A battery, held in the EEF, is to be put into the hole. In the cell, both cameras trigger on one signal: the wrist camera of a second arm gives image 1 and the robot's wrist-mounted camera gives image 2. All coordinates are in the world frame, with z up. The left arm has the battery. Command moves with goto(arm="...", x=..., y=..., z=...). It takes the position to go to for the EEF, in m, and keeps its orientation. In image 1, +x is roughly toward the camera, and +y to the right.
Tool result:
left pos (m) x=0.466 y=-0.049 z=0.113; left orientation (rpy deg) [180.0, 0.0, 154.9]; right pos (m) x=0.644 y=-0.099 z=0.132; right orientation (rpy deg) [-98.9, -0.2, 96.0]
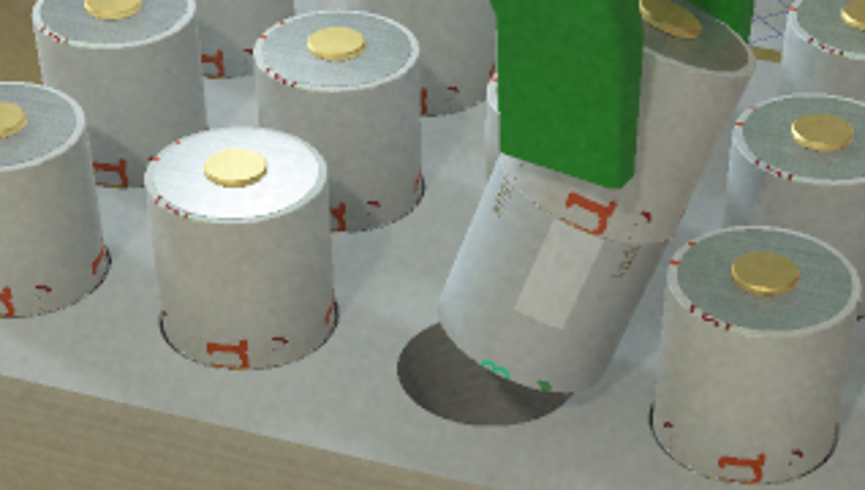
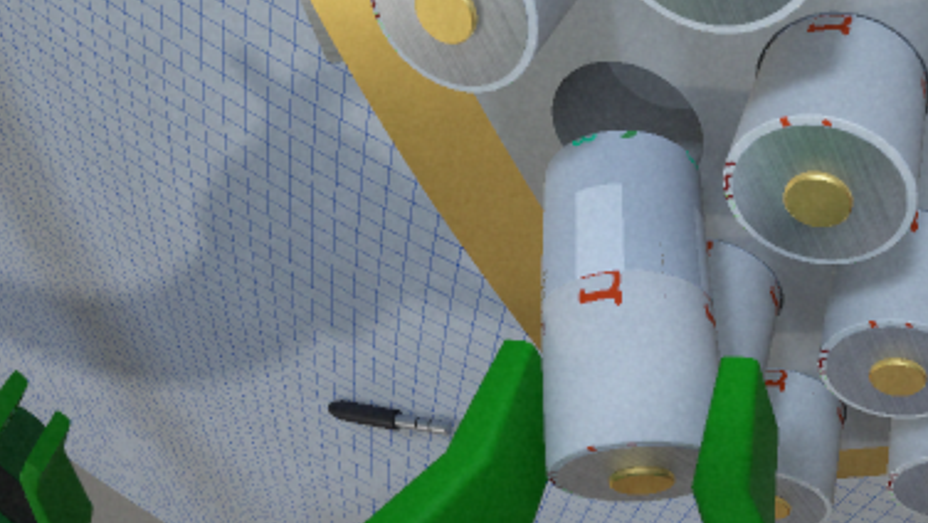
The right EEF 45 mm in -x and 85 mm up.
goto(arm="right", x=0.599, y=-0.099, z=0.217)

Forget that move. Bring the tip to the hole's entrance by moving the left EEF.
goto(arm="left", x=0.464, y=-0.054, z=0.106)
